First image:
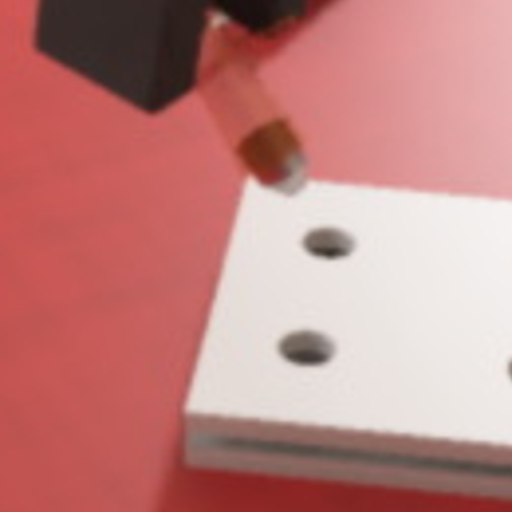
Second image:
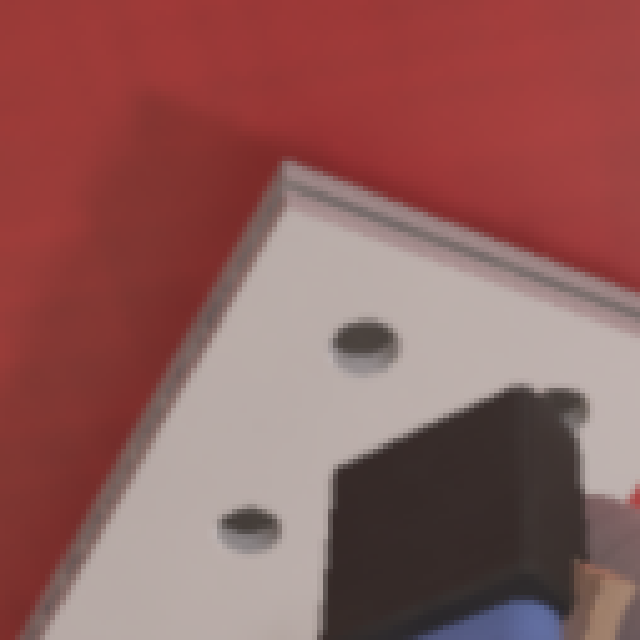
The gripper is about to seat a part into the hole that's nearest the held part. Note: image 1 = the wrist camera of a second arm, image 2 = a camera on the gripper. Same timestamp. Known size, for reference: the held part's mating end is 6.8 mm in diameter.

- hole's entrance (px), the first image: [307, 347]
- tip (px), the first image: [296, 190]
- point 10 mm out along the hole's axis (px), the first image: [310, 281]
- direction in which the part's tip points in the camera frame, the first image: [0.48, 0.79, 0.38]
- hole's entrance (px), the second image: [363, 348]
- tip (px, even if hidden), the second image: [412, 485]
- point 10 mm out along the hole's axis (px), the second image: [371, 414]
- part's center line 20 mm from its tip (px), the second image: [515, 542]
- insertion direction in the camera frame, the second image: [-0.12, -0.59, 0.80]
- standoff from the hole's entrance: 21.4 mm
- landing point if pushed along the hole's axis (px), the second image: [392, 337]
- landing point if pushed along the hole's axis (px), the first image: [289, 336]
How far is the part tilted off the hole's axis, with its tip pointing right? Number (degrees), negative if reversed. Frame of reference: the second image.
-21
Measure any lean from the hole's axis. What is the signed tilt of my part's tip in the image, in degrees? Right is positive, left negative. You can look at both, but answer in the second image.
-21°
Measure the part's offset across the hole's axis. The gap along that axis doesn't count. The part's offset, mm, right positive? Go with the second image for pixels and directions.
3.0 mm
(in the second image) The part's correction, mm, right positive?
-3.0 mm
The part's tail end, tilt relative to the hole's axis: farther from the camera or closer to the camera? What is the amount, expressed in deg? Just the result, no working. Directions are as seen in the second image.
27° closer
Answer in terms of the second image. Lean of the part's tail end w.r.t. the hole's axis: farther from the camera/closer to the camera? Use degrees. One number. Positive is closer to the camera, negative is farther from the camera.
27
